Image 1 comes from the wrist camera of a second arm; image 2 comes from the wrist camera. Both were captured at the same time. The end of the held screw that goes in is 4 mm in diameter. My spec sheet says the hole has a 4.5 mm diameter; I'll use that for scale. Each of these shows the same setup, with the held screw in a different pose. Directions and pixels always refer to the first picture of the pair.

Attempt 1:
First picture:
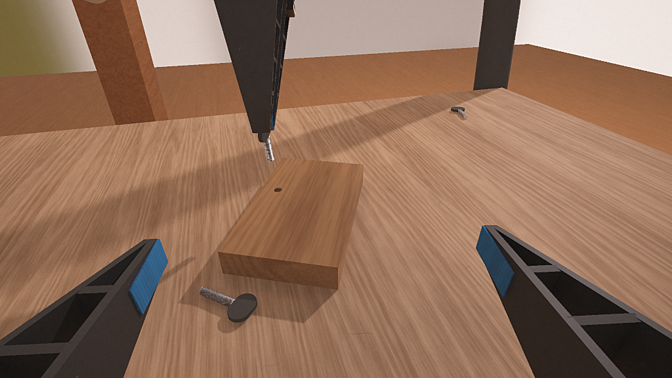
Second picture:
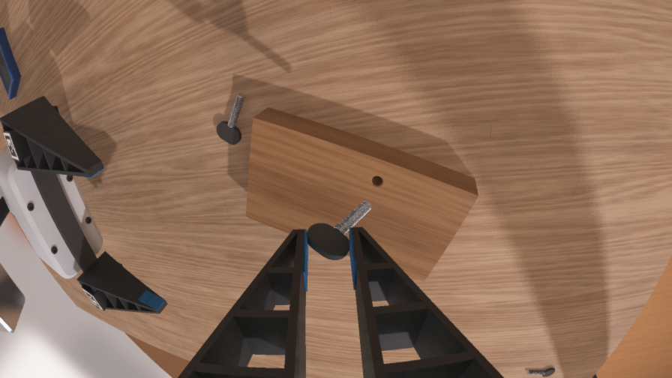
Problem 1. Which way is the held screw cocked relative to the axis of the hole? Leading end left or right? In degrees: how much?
Right, 3°
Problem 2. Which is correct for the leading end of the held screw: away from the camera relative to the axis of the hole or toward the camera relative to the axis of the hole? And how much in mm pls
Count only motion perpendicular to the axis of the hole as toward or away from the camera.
Toward, 0.3 mm
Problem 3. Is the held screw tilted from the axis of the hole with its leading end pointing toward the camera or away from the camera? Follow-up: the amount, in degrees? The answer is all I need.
Away, 20°
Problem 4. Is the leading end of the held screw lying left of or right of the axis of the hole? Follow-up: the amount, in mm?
Left, 2.1 mm
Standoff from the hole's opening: 20.2 mm

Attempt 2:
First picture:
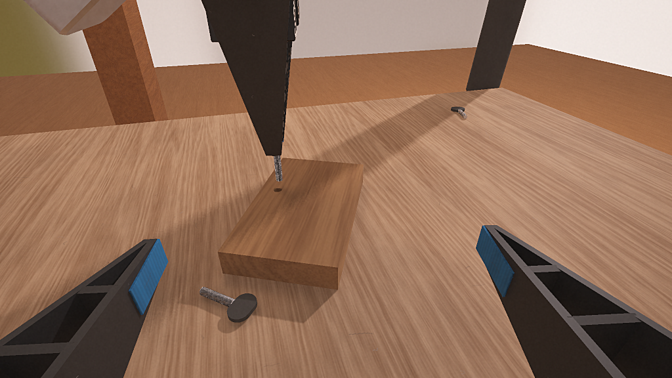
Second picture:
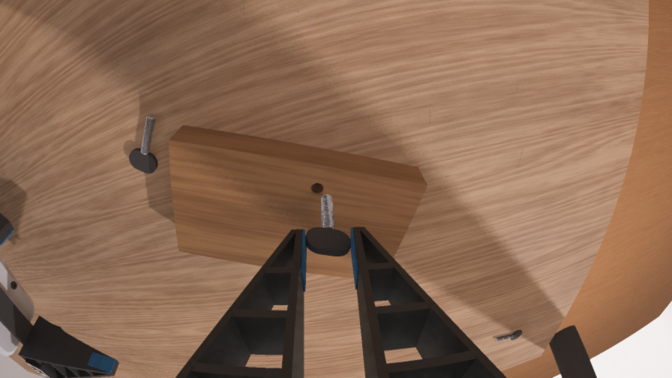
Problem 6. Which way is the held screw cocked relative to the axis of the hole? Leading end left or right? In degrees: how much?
0°
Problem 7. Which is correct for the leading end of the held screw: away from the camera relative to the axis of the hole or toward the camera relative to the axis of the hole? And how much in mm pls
Away, 3.1 mm
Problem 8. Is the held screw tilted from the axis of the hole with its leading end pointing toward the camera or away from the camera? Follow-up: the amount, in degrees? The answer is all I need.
0°
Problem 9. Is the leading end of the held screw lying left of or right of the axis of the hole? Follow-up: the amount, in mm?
Right, 1.7 mm
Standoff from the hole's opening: 4.6 mm
